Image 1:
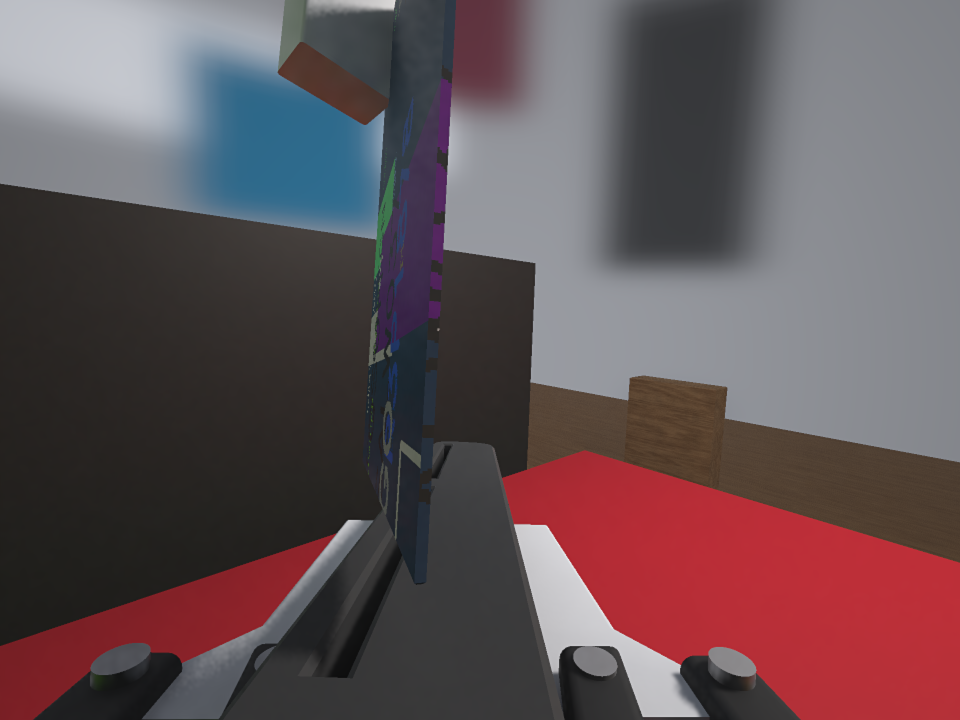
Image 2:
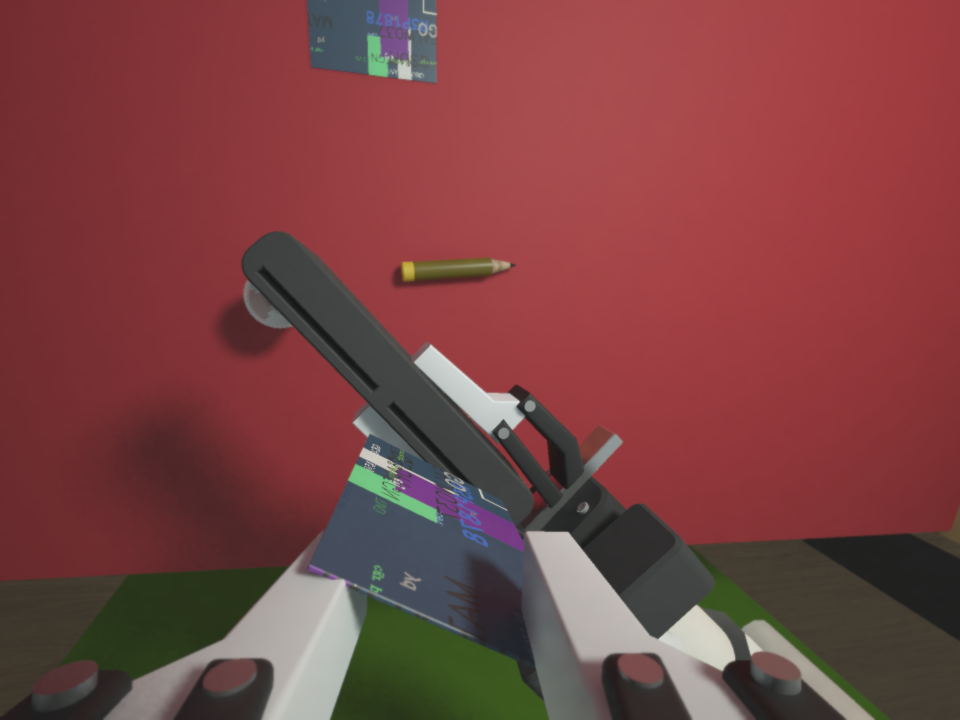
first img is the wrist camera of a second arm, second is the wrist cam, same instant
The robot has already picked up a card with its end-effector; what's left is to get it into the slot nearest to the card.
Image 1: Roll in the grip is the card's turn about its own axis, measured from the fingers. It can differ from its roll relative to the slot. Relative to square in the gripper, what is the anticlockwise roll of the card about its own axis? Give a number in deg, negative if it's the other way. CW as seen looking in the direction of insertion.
-27
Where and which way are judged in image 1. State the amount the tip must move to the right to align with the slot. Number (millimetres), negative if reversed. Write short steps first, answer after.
Tip at (380, 496), slot at (400, 534)
Gap along the axis ≈ 4.7 mm
Pushed straight in, it lands at (377, 533)
Its miss has a component of 22.6 px to the left
Scale that way ≈ 7.79 px/mm
Offset = 22.6 / 7.79 = 2.9 mm
=> 2.9
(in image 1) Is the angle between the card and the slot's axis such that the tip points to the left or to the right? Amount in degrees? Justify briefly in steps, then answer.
Tip at (380, 496)
50 mm back along its center line: (402, 133)
If it were straight, that would be at (405, 132)
The difference has a component of 2.9 px to the left
At about 7.35 px/mm, that's 2.9 / 7.35 = 0.4 mm
Its tail end leans asin(0.4 / 50) = 0° that way
=> 0 deg
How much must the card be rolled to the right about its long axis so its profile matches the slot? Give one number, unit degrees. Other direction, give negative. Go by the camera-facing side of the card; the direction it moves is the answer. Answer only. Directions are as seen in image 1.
-19
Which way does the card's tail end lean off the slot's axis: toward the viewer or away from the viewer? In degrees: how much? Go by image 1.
0 deg
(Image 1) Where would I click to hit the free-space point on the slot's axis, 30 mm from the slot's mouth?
(415, 308)
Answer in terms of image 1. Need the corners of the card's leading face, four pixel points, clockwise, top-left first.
(363, 463), (367, 463), (422, 577), (410, 578)
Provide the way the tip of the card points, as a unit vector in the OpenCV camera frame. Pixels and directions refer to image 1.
[-0.04, 1.00, -0.07]
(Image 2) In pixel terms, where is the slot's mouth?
(442, 459)
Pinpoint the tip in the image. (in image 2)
(437, 468)
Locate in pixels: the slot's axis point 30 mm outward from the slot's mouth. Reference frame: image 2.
(449, 488)
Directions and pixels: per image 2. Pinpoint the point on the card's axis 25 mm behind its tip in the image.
(441, 495)
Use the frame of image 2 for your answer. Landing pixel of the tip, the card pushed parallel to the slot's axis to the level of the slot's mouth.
(436, 465)
